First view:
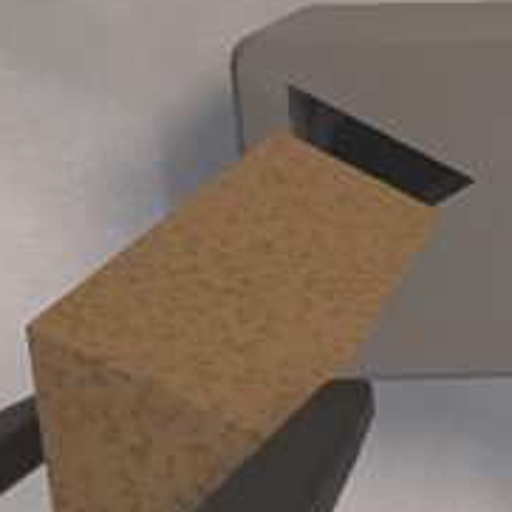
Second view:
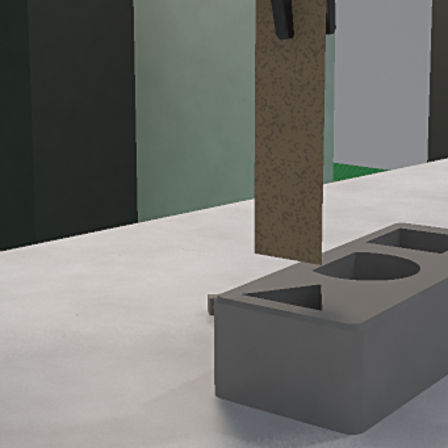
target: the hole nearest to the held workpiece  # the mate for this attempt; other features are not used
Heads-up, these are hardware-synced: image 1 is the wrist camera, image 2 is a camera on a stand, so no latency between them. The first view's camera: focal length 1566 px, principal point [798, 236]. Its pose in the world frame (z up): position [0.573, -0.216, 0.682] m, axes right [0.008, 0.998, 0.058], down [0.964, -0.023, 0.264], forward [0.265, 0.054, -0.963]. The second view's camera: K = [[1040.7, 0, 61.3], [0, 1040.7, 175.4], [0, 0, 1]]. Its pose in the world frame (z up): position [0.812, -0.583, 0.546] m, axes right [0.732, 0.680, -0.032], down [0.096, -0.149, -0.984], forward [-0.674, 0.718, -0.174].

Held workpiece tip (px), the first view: [338, 215]
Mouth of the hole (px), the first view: [356, 183]
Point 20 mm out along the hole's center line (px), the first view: [326, 215]
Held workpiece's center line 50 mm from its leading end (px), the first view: [244, 323]
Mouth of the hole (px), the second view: [294, 296]
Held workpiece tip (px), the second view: [298, 254]
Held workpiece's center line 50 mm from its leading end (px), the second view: [300, 111]
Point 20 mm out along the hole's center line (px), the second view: [294, 240]
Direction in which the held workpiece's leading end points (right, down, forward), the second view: [0.03, 0.98, 0.17]
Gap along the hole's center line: 15.0 mm
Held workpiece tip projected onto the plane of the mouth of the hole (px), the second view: [298, 296]
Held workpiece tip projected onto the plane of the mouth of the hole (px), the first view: [360, 191]
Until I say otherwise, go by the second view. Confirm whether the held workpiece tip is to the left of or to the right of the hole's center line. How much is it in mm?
Right, 1.4 mm
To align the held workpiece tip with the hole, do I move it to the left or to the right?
Left
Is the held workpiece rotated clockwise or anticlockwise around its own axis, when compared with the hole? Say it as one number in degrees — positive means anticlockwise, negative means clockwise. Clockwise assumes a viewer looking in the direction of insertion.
0.0
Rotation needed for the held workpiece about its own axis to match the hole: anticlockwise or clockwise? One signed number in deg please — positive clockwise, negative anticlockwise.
0.0
